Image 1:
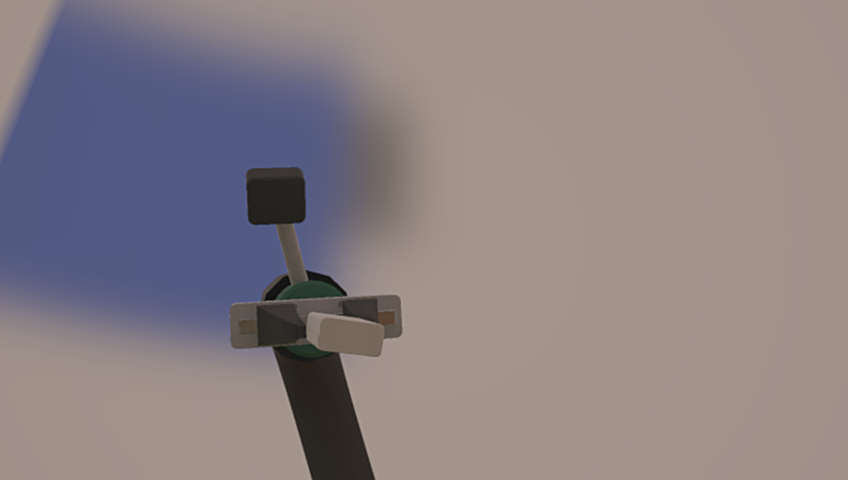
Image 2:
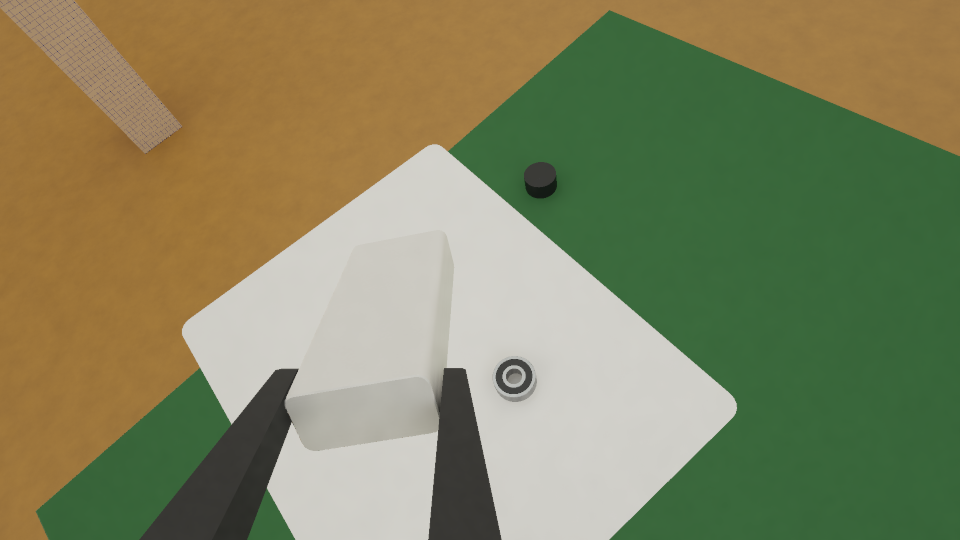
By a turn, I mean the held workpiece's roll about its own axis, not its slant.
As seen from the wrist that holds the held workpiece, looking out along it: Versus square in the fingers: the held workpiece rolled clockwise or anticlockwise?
anticlockwise
